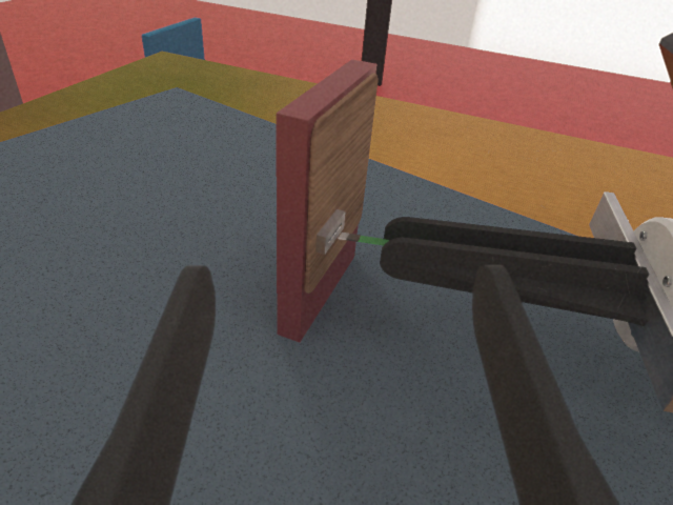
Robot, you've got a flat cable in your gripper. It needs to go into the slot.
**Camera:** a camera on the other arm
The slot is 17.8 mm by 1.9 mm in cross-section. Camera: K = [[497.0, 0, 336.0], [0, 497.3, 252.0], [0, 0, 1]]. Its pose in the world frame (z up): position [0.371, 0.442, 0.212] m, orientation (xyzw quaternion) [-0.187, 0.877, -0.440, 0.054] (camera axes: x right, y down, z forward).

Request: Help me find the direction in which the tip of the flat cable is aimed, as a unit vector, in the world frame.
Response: [0.98, 0.21, -0.01]

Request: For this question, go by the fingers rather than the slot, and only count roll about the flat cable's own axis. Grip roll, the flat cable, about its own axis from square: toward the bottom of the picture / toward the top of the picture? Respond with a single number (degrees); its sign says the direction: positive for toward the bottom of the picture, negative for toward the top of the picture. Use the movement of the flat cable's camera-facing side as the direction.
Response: -27

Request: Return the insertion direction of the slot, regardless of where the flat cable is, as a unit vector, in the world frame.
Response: [1.00, 0.00, 0.00]

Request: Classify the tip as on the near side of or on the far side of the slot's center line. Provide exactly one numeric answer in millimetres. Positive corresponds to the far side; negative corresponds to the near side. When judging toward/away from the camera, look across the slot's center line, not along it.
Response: -2

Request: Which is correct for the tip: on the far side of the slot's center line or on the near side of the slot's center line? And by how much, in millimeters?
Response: Near side, 2 mm

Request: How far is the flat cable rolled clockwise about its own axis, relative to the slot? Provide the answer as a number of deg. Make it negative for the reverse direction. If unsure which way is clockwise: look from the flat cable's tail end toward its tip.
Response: 25

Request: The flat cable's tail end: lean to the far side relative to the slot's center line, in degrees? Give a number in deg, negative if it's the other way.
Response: 10

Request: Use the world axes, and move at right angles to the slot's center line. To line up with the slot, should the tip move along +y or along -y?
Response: -y

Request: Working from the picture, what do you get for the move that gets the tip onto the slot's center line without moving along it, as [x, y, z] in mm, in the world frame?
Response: [0.0, -2.1, -0.7]

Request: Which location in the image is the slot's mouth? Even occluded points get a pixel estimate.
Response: (335, 232)

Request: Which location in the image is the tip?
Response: (340, 235)

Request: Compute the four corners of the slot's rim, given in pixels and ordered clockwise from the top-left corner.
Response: (341, 222), (341, 225), (328, 243), (328, 240)

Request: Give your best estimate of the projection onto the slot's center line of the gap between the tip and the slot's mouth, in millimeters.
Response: 4 mm

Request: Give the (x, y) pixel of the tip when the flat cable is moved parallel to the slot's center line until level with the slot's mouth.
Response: (333, 233)
